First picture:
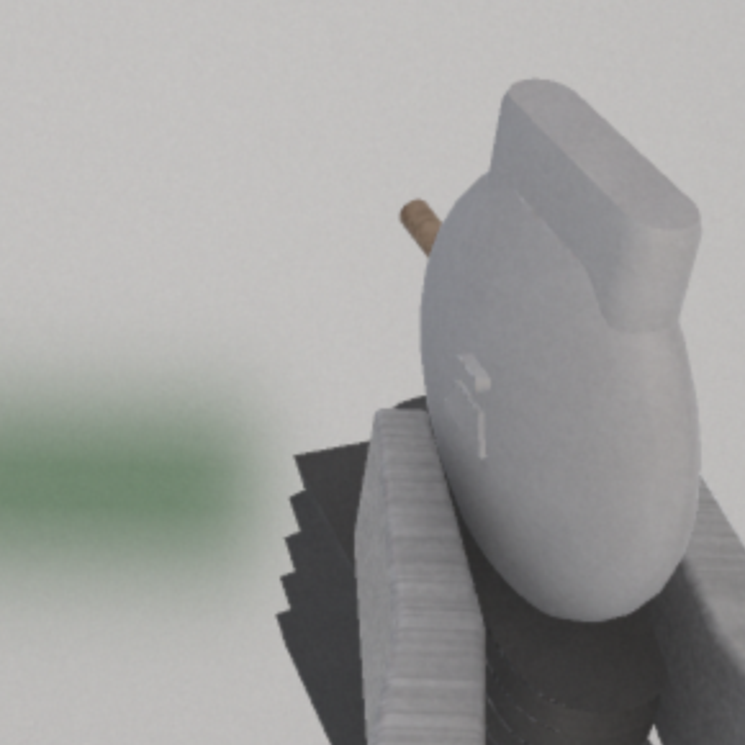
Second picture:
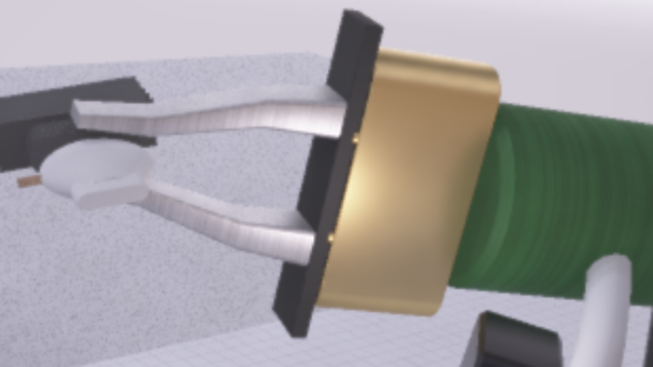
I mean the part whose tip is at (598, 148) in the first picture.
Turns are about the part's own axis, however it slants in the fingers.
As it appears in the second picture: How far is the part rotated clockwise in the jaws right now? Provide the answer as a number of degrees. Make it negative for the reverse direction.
-16
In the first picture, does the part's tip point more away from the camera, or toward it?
Toward
